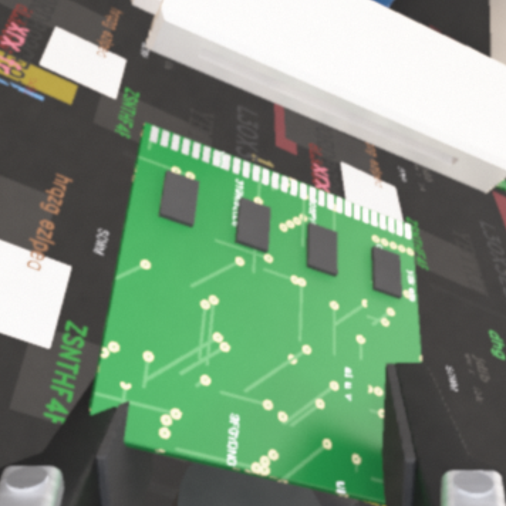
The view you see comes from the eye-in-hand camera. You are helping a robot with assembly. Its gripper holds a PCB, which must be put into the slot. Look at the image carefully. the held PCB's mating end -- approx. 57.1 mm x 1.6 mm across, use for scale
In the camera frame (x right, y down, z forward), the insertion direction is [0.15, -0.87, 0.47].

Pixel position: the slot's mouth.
[334, 110]
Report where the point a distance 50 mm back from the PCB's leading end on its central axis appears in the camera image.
[274, 417]
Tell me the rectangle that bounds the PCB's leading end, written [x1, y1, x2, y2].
[146, 123, 408, 227]
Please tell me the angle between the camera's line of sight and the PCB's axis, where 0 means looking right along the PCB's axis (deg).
48 degrees
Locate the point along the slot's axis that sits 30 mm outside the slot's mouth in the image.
[313, 235]
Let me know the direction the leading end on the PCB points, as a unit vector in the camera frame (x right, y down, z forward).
[0.03, -0.81, 0.58]
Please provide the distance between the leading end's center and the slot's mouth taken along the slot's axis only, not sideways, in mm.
19.0 mm
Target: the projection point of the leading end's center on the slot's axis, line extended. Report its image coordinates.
[321, 186]
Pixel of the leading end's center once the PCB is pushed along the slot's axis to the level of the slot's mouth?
[300, 102]
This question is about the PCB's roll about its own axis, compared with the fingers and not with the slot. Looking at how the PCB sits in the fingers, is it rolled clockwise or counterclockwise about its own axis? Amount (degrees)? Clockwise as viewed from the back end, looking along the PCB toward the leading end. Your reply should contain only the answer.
Clockwise, 29 degrees
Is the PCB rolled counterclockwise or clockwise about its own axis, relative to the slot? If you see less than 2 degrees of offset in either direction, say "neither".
Clockwise
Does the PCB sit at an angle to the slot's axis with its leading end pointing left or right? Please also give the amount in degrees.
Left, 6 degrees
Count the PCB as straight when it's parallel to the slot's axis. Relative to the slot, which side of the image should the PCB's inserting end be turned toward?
Right
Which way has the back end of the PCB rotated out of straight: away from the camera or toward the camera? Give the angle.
Toward the camera, 8°
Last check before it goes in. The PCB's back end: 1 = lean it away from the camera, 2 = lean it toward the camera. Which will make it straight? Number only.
1
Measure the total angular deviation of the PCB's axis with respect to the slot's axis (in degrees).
10 degrees
